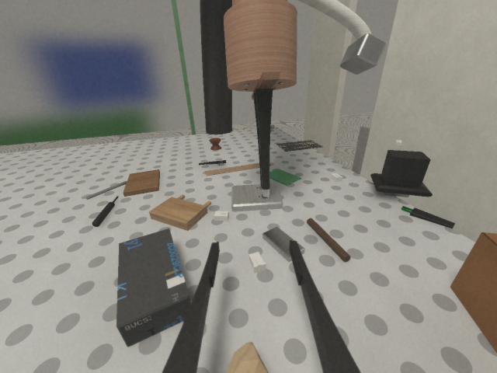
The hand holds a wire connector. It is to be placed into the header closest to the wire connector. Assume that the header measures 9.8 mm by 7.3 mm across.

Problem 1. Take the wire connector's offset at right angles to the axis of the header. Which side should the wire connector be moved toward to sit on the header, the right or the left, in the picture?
left
